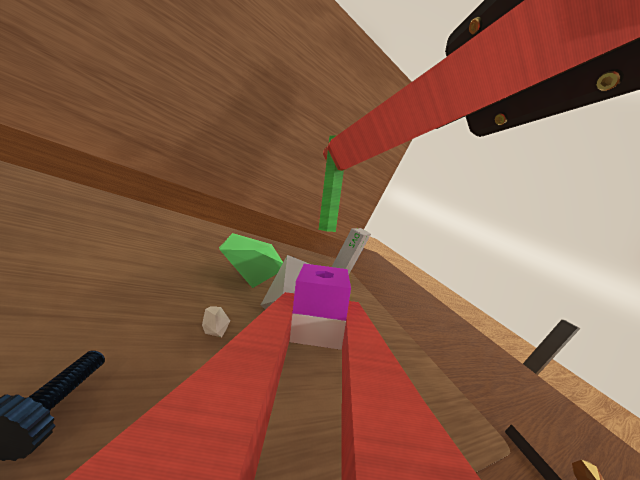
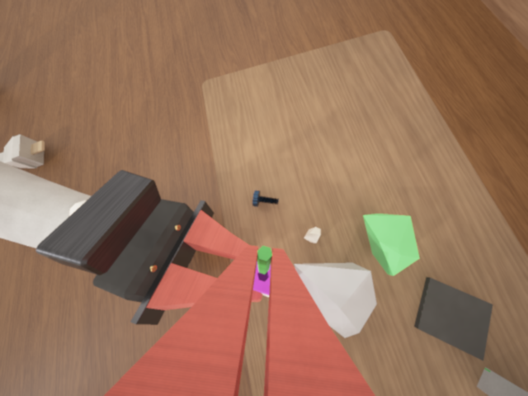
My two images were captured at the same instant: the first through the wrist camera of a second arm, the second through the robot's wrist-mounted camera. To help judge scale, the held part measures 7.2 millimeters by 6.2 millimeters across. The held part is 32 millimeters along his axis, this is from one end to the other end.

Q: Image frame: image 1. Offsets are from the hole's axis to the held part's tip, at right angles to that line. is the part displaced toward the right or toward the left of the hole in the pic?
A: toward the left
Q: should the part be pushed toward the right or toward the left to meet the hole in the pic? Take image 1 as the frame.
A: toward the right
